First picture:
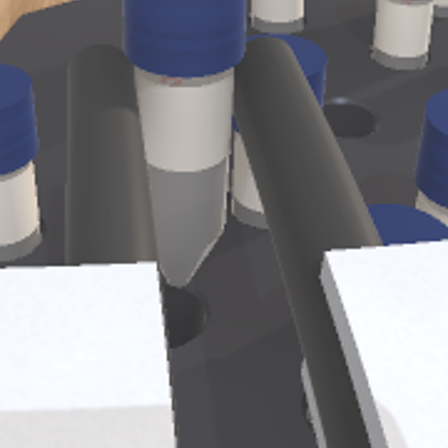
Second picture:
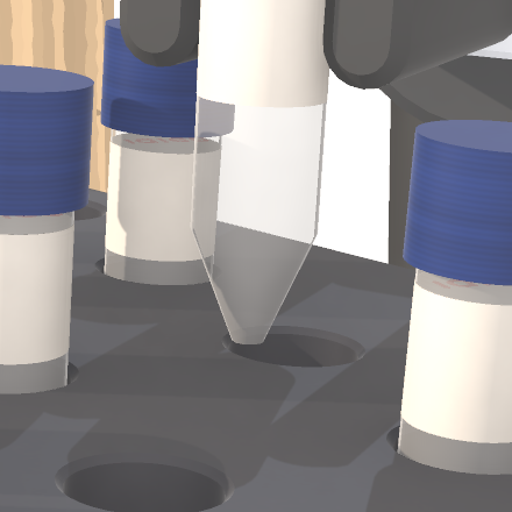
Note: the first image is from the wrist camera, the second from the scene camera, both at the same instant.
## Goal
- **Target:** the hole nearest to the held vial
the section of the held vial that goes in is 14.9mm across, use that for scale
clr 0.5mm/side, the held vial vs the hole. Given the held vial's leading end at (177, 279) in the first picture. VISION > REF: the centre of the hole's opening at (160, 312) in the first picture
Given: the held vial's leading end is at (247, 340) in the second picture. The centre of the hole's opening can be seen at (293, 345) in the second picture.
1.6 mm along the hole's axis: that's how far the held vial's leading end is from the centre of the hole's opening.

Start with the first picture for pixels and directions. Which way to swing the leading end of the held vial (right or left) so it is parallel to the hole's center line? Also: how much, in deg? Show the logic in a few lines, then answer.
Leading end at (177, 279)
50 mm back along its center line: (184, 21)
If it were straight, that would be at (178, 21)
The difference has a component of 6.2 px right
At about 6.89 px/mm, that's 6.2 / 6.89 = 0.9 mm
Its back end leans asin(0.9 / 50) = 1° that way, so its leading end points left
Answer: 1° right
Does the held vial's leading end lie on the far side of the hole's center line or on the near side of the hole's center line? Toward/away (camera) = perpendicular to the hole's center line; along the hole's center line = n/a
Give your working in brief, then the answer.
The first picture: leading end at (177, 279), hole at (160, 312)
The second picture: leading end at (247, 340), hole at (293, 345)
Let g be the gap along the axis, d the offset away from the first picture's camera, and s the offset to the right in the first picture
s ≈ 3.0 mm
In the first picture it looks 5.8 mm out along the axis: 0.71 g + 0.71 d - 0.01 s = 5.8
In the second picture it looks 0.2 mm out along the axis: 0.96 g - 0.25 d + 0.12 s = 0.2
Solving: g = 1.6 mm, d = 6.6 mm
Answer: Far side
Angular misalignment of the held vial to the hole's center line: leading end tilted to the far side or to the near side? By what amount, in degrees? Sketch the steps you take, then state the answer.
If it were straight, the held vial would be seen about 47° from end-on
It's seen about 47° from end-on
Its back end leans 47 - 47 = 0°
Answer: 0°
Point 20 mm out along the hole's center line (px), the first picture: (160, 223)
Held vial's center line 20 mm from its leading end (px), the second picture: (257, 173)
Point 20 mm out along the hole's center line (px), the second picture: (307, 183)
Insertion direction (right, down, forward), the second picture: [-0.06, 0.94, 0.33]
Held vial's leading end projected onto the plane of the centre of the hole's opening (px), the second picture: (246, 353)
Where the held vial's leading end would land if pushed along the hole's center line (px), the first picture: (177, 286)
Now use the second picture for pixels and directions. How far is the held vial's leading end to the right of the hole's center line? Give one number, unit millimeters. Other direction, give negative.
-5.6
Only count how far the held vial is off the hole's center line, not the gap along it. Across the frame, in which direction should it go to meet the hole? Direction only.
right
